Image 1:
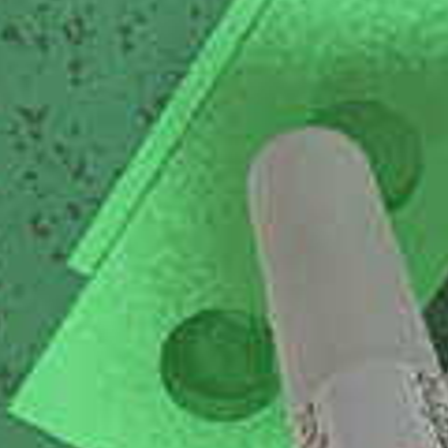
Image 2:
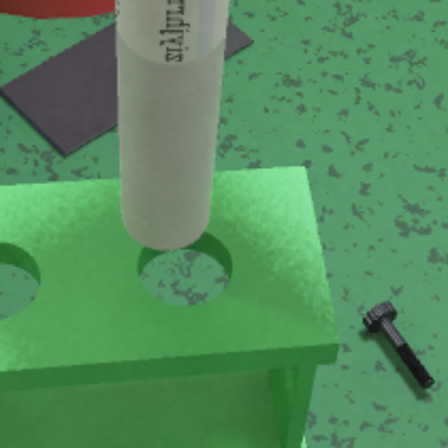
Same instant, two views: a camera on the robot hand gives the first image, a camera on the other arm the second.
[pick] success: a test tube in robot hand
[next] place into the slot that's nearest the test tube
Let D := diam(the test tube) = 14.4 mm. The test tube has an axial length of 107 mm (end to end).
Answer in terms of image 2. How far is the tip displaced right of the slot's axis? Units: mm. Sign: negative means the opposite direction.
-3.5
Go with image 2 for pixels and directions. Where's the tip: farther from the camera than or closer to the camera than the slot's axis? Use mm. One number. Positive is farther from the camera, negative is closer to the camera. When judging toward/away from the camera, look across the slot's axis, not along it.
4.7
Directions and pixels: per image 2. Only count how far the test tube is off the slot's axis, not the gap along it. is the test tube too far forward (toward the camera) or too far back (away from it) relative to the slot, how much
too far back, 4.7 mm
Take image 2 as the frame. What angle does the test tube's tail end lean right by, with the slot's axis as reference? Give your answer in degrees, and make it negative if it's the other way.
0
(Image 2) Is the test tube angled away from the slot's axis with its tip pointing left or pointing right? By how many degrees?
0°
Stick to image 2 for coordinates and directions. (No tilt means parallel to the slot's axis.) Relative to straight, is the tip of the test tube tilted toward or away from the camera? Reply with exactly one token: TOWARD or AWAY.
AWAY
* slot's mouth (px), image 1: (358, 161)
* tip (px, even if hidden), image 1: (309, 181)
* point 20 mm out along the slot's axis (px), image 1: (360, 219)
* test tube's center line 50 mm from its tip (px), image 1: (370, 410)
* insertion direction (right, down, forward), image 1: [-0.08, -0.27, 0.96]
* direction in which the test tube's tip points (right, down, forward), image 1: [-0.20, -0.36, 0.91]
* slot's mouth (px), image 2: (185, 266)
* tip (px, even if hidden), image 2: (165, 213)
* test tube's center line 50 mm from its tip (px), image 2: (171, 34)
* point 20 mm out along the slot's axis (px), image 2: (188, 191)
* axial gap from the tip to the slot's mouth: 7.9 mm
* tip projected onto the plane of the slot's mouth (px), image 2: (164, 242)
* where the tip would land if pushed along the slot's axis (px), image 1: (310, 159)
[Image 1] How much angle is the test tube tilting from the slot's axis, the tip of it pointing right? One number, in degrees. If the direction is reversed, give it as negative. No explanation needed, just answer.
-7
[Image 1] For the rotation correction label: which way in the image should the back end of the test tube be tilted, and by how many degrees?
Left, 7°
